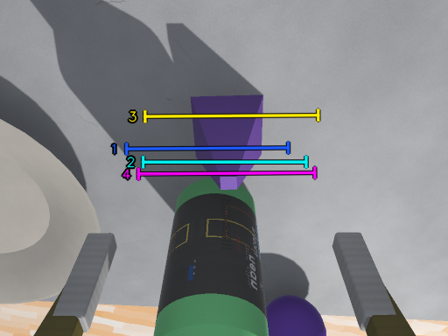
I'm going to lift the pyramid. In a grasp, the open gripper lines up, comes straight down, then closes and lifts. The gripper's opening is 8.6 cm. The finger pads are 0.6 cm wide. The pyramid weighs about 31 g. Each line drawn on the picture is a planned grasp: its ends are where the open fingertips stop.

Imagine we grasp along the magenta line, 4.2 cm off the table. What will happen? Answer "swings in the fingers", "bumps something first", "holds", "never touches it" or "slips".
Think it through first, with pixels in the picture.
Open fingertips: [138, 174] and [314, 172]
Way in: clear.
The fingers overlap it by 1.0 cm from their tips.
Width at the pads: 1.2 cm
Once gripped, the pads press on it about 20° from head-on.
Weight: about 31 g
Center of mass: [227, 141], 0.2 cm horizontally from the middle of where it's gripped
The pads can hold that.
Answer: holds
